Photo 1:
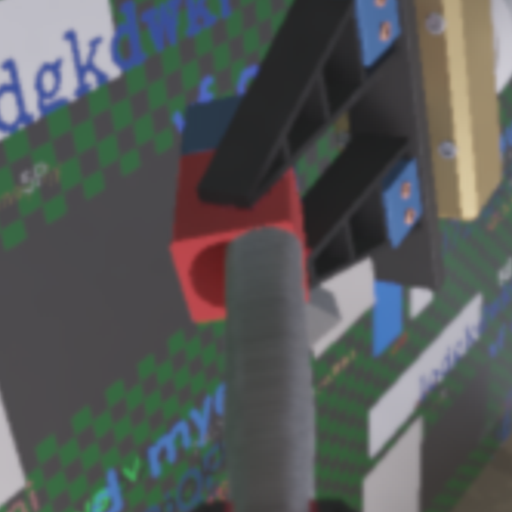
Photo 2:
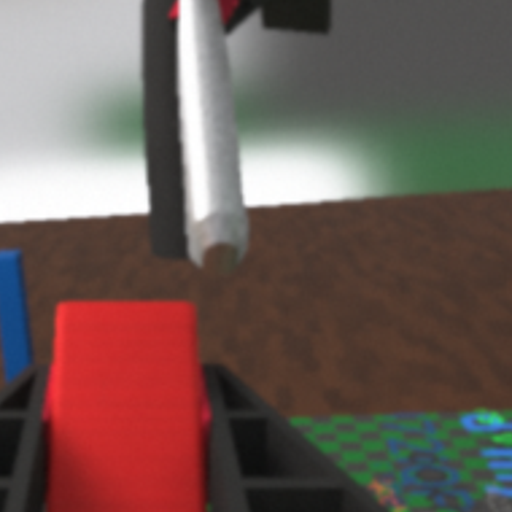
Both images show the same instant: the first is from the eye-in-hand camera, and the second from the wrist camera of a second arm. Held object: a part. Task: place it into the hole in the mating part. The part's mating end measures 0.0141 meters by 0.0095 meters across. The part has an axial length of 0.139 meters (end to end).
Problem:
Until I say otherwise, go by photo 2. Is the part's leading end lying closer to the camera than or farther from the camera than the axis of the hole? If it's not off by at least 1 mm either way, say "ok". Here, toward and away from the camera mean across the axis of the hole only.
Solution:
closer
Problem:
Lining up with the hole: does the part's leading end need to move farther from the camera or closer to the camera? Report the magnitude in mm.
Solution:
6.7 mm farther
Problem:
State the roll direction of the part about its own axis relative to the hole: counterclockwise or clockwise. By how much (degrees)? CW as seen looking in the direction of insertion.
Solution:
0°
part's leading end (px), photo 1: [263, 239]
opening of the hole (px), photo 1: [241, 273]
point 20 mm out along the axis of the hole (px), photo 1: [240, 333]
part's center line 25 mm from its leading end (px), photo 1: [265, 321]
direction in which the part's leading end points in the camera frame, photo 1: [-0.01, -0.65, 0.76]
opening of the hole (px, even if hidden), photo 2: [126, 350]
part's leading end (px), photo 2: [220, 259]
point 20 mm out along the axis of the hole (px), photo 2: [126, 254]
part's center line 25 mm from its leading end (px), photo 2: [210, 152]
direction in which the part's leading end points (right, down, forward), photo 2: [0.00, 0.77, -0.64]
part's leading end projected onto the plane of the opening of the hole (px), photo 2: [225, 322]
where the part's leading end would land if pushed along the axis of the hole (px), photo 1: [262, 205]
